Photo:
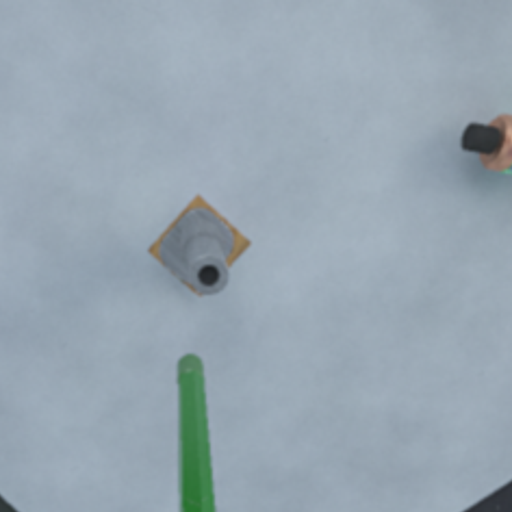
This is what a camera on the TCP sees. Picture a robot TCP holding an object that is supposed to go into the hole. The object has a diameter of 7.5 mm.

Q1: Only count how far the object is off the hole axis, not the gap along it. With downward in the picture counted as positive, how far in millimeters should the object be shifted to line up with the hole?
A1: -6.5 mm
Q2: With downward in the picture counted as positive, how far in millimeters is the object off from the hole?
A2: +6.5 mm
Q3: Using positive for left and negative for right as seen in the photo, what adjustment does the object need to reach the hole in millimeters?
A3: -9.6 mm
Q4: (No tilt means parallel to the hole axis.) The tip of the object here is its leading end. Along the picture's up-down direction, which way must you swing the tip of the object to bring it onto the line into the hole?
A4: Downward
